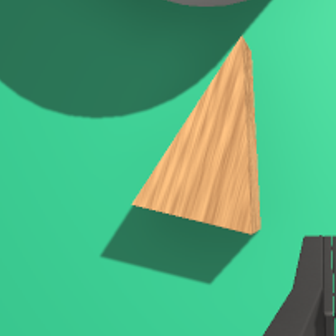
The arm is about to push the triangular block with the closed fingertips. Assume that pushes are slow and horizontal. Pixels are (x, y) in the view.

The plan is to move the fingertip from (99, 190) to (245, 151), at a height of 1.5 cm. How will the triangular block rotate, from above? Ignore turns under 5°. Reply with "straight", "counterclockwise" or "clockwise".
counterclockwise
